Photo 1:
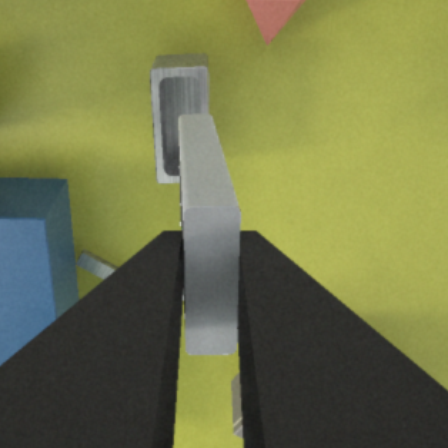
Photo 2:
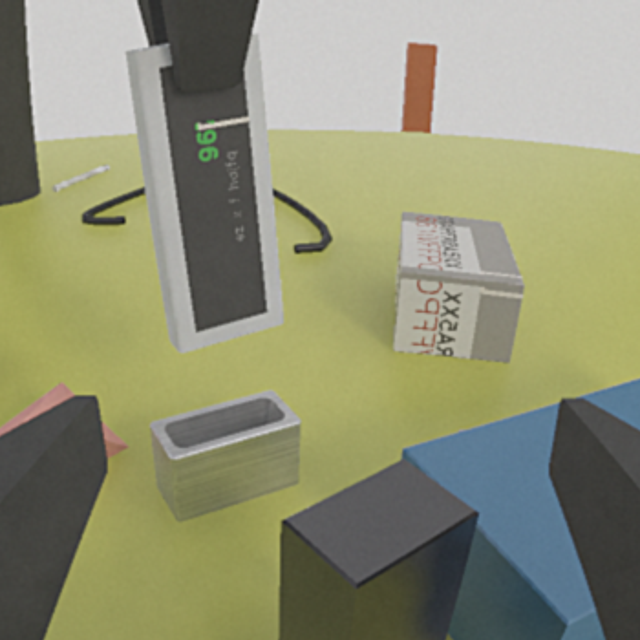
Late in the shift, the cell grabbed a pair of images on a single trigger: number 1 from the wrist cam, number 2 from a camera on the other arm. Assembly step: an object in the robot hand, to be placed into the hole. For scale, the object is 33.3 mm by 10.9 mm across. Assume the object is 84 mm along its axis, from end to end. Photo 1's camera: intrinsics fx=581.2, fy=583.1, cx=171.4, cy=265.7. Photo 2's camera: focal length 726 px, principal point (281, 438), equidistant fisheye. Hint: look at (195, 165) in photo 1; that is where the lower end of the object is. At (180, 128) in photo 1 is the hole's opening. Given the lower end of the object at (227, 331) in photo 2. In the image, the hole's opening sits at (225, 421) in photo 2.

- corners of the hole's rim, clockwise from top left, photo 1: (158, 77), (199, 75), (201, 175), (164, 176)
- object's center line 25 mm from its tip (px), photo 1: (199, 189)
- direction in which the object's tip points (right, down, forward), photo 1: [0.00, -0.44, 0.90]
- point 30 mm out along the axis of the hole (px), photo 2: (222, 335)
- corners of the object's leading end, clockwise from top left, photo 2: (168, 339), (270, 310), (285, 323), (180, 354)
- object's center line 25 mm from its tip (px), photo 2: (217, 252)
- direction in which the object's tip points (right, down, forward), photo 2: [0.08, 0.82, 0.57]
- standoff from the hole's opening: 28 mm
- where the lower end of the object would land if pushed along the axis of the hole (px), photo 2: (229, 408)
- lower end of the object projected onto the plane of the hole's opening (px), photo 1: (197, 139)
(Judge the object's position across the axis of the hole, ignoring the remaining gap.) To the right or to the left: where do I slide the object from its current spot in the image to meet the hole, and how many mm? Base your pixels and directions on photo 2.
To the left, 1 mm
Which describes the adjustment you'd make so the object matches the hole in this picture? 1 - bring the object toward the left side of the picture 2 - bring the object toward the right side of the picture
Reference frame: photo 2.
1
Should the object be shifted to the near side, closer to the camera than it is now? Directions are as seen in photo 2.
Yes
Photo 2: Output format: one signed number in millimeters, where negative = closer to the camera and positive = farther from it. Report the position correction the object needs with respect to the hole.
-7
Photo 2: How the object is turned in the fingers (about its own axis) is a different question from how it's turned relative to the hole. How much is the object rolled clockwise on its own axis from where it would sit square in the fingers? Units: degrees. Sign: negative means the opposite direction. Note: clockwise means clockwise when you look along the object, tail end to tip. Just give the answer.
-0.1
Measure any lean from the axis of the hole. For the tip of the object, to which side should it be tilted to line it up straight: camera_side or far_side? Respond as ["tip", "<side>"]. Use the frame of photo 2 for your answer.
["tip", "far_side"]
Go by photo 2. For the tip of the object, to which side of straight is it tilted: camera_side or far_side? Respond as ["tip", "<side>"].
["tip", "camera_side"]
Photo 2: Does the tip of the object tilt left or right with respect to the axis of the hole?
right
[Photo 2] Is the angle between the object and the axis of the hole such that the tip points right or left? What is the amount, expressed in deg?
5.1 deg right
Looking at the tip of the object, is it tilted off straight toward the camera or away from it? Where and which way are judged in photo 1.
Away
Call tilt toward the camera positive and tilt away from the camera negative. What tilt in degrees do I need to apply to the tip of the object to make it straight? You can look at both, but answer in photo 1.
+4.5°
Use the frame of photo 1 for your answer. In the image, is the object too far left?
No
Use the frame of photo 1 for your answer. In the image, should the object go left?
Yes
